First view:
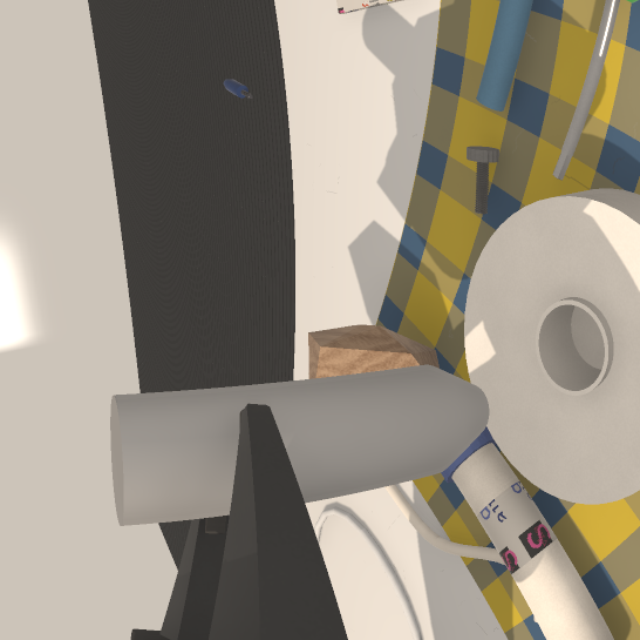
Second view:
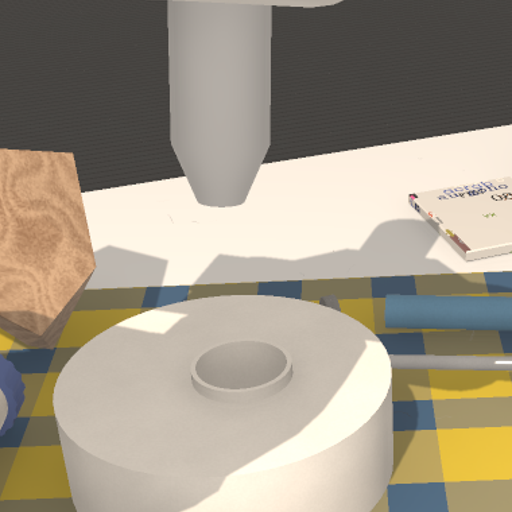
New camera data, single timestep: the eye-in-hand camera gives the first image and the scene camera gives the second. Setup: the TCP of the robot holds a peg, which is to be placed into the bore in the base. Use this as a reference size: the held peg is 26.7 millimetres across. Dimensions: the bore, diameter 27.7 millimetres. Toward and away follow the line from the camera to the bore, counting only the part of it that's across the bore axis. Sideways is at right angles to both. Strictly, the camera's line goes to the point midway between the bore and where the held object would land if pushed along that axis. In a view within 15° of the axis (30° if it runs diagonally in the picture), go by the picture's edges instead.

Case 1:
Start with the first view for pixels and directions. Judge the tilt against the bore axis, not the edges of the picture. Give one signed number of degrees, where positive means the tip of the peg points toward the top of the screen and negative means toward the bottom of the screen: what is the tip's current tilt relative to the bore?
-10

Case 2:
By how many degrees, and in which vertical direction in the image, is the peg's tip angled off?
10° down

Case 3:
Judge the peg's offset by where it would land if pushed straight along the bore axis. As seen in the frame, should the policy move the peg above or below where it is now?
Above
